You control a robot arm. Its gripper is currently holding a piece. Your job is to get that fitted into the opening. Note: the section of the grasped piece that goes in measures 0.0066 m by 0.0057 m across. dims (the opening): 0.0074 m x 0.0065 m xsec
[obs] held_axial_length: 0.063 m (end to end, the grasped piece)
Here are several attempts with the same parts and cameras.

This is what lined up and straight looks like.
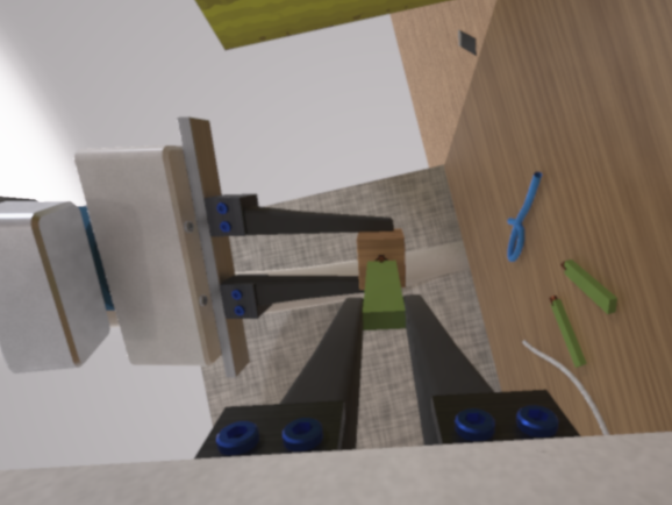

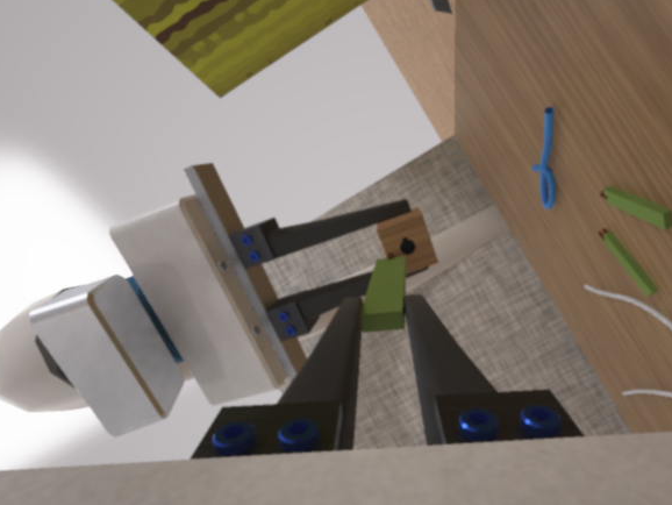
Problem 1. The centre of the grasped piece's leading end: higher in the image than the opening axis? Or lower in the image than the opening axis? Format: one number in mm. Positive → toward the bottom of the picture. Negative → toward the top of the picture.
5.8
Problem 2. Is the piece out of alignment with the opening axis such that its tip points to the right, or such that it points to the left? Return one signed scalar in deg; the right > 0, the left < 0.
3
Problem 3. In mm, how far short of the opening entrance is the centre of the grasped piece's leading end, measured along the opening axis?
Unclear when looking along the axis: about 0 to 4 mm. A look from the side would settle it.
